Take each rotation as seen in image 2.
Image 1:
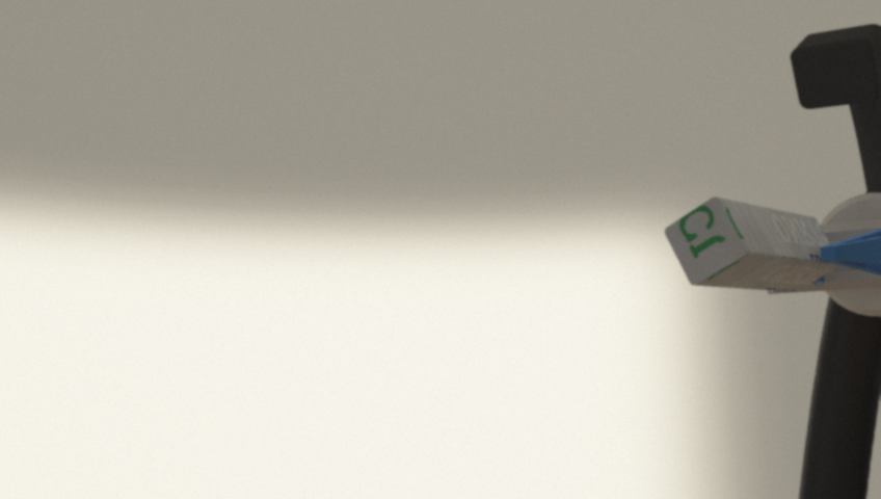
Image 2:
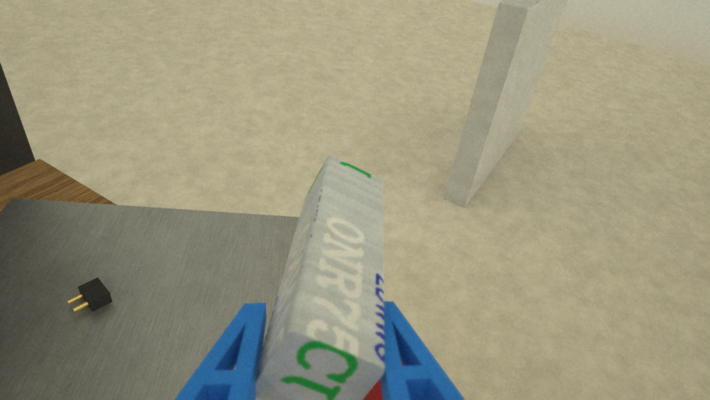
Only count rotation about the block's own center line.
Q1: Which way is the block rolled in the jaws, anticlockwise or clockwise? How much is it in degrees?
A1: clockwise, 25 deg

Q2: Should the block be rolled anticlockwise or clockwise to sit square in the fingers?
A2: anticlockwise

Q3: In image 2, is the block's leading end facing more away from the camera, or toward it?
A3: away
